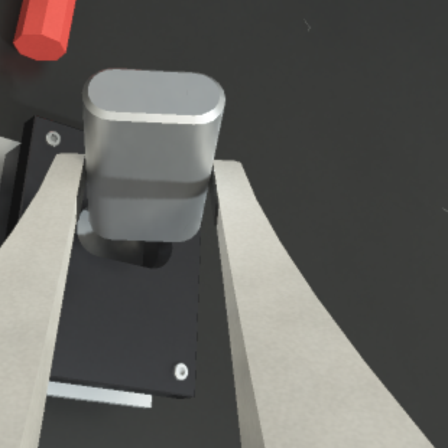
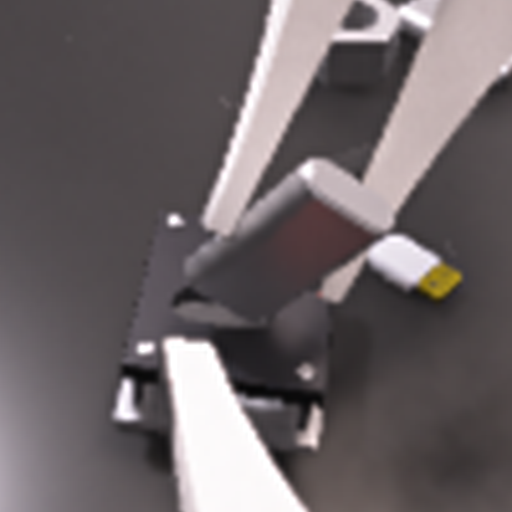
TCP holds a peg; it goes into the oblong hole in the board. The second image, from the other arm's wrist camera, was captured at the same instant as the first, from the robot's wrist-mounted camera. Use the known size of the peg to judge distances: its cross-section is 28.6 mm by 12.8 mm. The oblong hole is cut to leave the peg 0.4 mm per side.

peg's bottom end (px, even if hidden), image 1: (145,219)
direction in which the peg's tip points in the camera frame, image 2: [-0.48, 0.47, 0.74]
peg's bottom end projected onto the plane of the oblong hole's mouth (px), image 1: (126,227)
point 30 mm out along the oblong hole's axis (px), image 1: (193,208)
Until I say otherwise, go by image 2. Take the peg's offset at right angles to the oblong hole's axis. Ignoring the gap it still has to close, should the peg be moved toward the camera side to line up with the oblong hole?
No
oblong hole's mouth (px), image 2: (224,306)
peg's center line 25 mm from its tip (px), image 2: (279,251)
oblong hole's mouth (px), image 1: (126,236)
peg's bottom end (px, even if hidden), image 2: (225,291)
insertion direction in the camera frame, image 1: [-0.57, 0.37, 0.73]
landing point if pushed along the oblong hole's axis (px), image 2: (223,313)
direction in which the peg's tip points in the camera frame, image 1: [-0.07, 0.61, 0.79]
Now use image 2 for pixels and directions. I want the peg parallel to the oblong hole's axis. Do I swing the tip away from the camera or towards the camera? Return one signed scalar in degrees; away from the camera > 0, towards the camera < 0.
-12
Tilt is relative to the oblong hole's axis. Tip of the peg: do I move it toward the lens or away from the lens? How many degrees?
Toward the lens, 12°
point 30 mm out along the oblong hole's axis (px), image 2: (232,228)
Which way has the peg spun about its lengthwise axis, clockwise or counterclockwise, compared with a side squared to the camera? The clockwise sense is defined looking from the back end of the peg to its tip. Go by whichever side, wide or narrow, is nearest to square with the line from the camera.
counterclockwise
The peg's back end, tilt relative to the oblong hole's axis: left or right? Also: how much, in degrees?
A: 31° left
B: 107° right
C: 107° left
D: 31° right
D
